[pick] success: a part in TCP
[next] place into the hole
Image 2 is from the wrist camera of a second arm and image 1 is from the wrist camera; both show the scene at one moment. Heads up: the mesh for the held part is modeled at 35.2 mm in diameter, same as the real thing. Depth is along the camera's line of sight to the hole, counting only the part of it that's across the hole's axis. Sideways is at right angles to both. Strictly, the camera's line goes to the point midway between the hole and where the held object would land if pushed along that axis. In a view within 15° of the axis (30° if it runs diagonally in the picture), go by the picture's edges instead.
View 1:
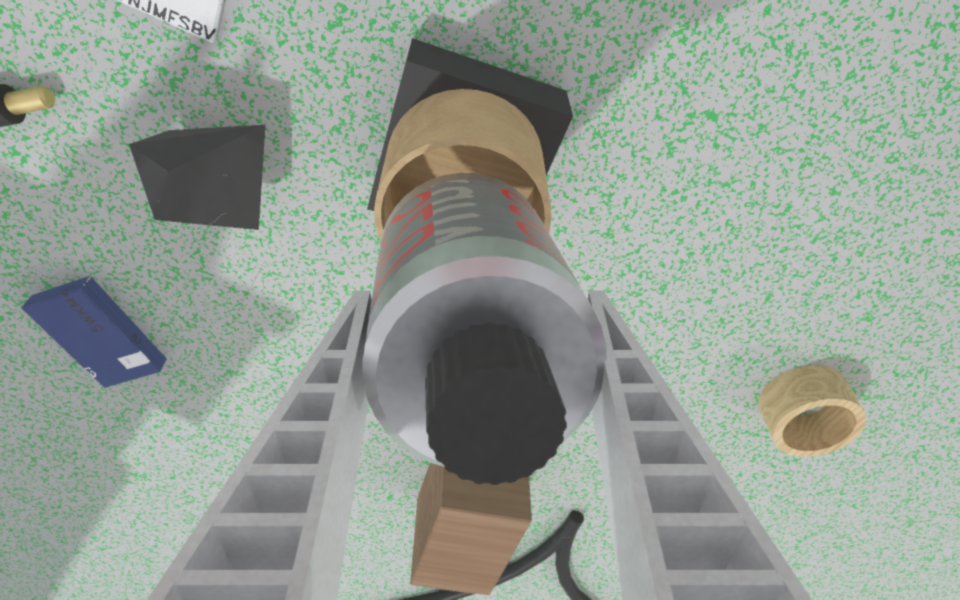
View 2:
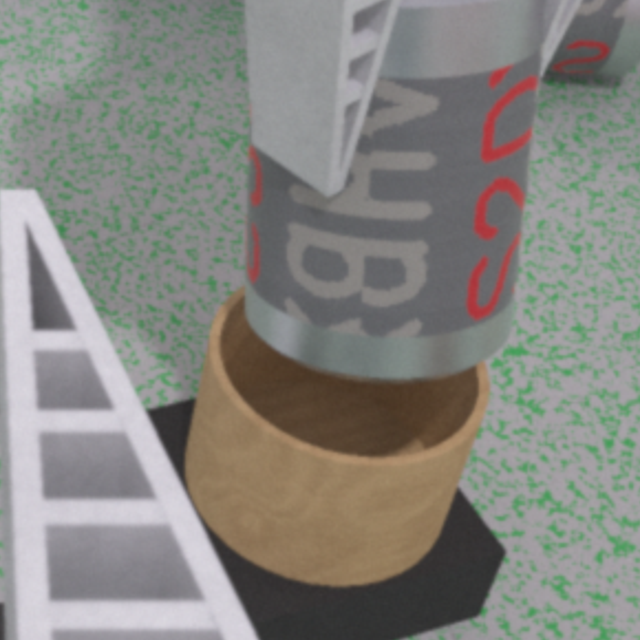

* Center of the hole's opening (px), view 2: [347, 359]
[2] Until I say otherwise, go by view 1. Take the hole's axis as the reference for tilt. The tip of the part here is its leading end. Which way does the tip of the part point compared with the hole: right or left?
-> Left
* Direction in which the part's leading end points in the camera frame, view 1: [-0.09, -0.41, 0.91]
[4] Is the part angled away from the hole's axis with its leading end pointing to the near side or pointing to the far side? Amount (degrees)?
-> 15 degrees to the far side
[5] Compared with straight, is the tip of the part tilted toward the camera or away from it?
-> The tip is tilted 15° away from the camera.
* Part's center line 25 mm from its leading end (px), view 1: [472, 299]
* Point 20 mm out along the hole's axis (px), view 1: [461, 274]
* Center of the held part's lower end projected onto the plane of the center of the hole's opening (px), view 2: [361, 368]
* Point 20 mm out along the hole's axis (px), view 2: [378, 254]
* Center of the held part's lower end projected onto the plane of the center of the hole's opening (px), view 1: [464, 229]
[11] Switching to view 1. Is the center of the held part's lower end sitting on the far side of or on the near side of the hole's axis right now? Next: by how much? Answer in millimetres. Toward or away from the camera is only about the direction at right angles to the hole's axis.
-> 2.3 mm to the far side
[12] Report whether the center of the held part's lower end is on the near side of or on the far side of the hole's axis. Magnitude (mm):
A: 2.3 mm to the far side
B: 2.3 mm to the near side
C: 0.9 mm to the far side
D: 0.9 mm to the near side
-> A
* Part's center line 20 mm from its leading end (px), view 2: [383, 190]
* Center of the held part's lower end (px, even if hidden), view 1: [463, 252]
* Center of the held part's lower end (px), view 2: [374, 323]
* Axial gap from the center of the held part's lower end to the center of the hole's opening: 8.8 mm
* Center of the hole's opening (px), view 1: [462, 220]
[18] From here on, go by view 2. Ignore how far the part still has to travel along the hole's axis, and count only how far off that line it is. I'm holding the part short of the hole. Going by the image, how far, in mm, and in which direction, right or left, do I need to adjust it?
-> 2.1 mm, left
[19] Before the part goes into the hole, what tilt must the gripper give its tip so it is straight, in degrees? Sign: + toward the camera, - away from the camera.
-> -12°
